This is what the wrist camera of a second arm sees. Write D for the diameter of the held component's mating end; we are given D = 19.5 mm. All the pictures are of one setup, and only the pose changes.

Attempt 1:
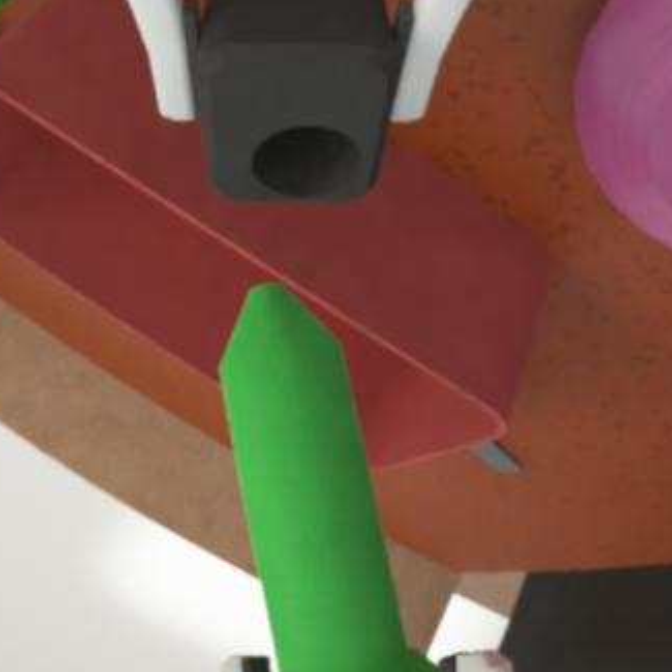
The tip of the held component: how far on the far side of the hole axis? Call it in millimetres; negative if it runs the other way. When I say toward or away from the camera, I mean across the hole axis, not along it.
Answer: 3.3
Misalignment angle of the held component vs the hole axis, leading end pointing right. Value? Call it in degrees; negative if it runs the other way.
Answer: -10
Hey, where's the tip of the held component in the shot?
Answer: (266, 289)
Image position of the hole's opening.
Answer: (306, 163)
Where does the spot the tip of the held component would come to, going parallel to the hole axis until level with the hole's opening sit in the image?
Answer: (266, 176)

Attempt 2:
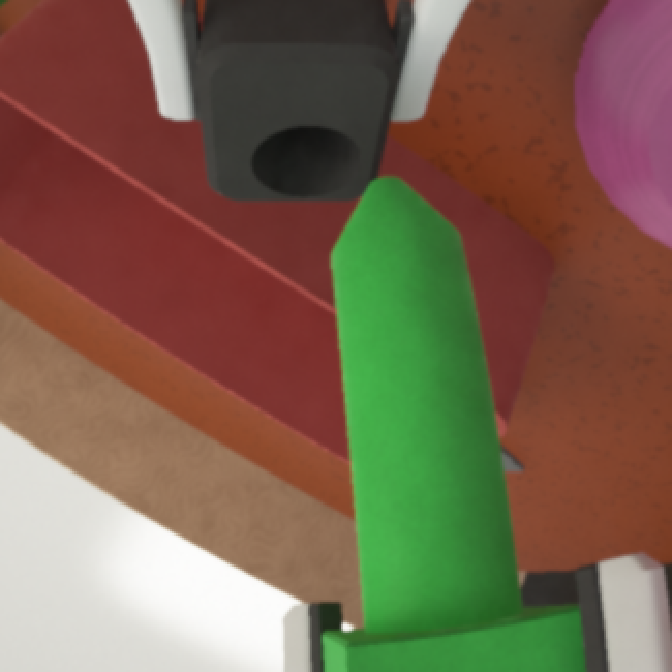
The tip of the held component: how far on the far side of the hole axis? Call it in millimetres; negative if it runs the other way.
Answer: -8.3
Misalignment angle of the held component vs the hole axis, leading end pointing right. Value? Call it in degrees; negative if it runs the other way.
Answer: -2
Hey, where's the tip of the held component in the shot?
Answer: (386, 187)
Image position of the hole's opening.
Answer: (306, 163)
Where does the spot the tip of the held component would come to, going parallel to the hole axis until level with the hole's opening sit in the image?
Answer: (377, 125)

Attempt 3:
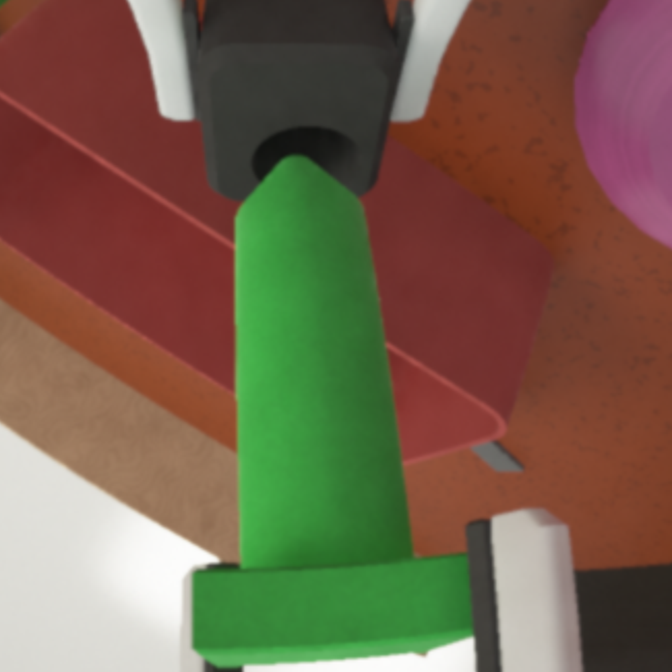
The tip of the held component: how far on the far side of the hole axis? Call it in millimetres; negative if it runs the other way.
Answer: -8.6
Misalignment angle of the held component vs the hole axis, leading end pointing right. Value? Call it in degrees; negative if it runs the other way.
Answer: -2
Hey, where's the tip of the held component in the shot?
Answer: (295, 168)
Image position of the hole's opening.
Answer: (306, 163)
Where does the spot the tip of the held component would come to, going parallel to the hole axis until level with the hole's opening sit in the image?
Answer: (294, 131)

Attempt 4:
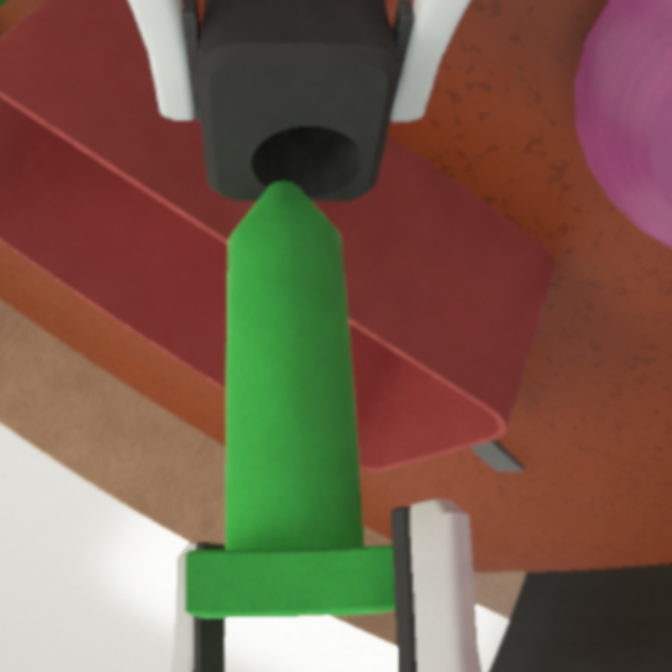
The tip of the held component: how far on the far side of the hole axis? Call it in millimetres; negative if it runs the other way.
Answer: 4.5
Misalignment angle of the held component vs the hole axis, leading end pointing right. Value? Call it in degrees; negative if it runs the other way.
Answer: -1
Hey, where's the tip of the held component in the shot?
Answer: (283, 191)
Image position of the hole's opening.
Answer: (306, 163)
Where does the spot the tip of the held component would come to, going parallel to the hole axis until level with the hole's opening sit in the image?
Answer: (282, 180)

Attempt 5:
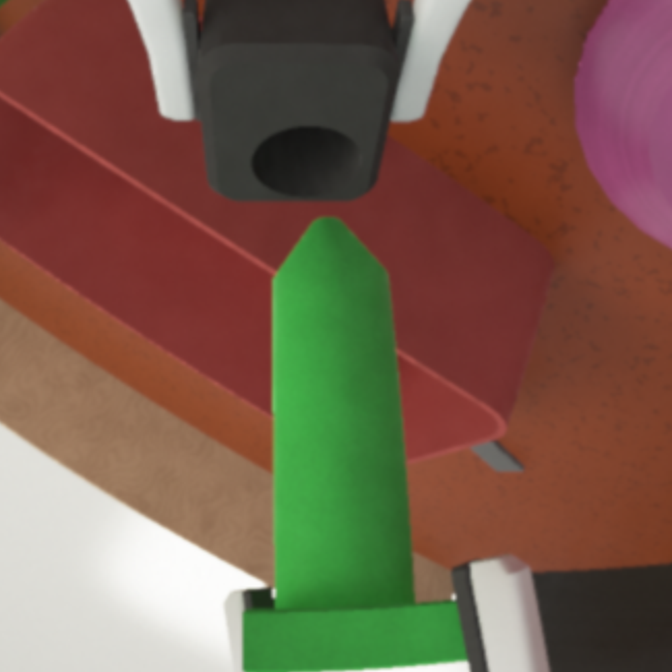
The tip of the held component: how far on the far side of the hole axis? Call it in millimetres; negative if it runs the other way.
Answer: 5.5
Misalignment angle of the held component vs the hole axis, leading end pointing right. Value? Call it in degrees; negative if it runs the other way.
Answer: 0
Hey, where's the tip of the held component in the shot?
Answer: (327, 226)
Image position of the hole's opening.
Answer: (306, 163)
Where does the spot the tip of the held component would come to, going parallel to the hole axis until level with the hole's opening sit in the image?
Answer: (324, 181)
